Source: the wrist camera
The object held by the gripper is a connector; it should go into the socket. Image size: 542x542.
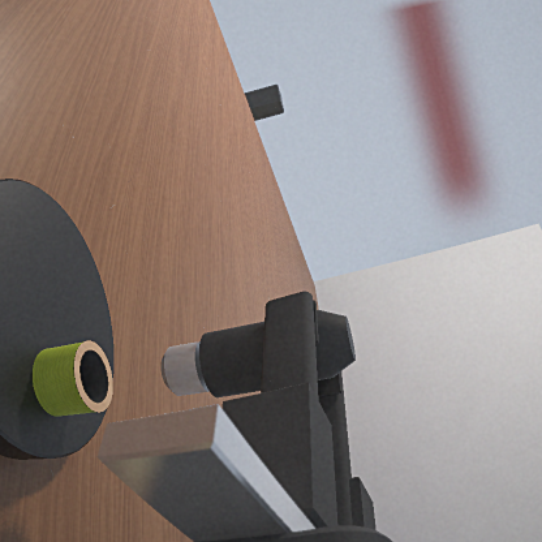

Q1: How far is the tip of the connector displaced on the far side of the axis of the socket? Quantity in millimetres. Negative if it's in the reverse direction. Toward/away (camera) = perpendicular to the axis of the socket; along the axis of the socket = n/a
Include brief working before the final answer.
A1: Tip at (168, 372), socket at (94, 376)
Gap along the axis ≈ 18.5 mm
Pushed straight in, it lands at (115, 381)
Its miss has a component of 19.3 px further from the camera
Scale that way ≈ 1.65 px/mm
Offset = 19.3 / 1.65 = 11.7 mm
Answer: 11.7
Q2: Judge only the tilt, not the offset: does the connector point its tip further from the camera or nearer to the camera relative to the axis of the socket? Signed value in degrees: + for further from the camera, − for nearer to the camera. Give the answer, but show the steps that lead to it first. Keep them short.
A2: If it were straight, the connector would be seen about 67° from end-on
It's seen about 65° from end-on
Its tail end leans 67 - 65 = 2° nearer to the camera, so its tip points further from the camera
Answer: 2
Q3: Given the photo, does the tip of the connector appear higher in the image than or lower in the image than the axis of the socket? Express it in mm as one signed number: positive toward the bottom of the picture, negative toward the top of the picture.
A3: 2.3
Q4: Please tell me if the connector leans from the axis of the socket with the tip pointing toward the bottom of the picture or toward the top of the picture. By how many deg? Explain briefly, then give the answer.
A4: Tip at (168, 372)
50 mm back along its center line: (336, 341)
If it were straight, that would be at (336, 338)
The difference has a component of 2.6 px toward the bottom of the picture
At about 3.62 px/mm, that's 2.6 / 3.62 = 0.7 mm
Its tail end leans asin(0.7 / 50) = 1° that way, so its tip points toward the top of the picture
Answer: 1° up
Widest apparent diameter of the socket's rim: 54 px
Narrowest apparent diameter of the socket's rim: 27 px
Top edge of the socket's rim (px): (89, 349)
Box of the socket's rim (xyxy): [79, 349, 108, 402]
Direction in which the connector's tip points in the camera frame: [-0.96, 0.23, 0.15]
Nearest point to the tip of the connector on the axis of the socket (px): (151, 367)
